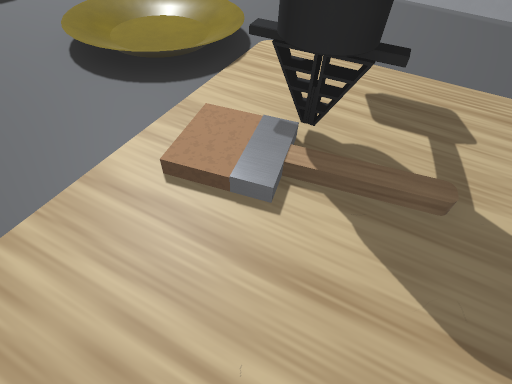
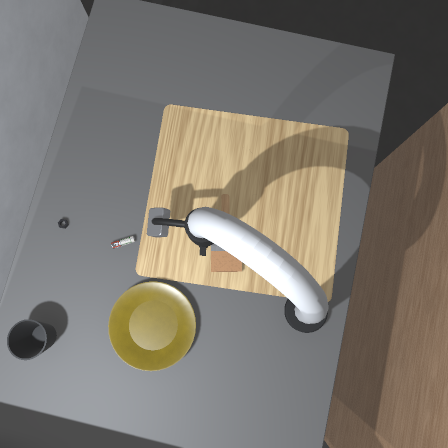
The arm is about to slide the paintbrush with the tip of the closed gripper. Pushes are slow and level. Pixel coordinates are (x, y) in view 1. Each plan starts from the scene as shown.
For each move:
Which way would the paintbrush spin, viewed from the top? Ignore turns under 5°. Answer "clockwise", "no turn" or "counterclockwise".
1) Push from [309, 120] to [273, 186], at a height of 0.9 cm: clockwise
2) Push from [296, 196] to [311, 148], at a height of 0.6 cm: counterclockwise
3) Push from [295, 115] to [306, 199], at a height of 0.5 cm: clockwise
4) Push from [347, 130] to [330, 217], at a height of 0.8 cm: clockwise
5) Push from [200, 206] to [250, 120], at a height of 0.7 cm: clockwise
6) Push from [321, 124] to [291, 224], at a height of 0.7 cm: clockwise
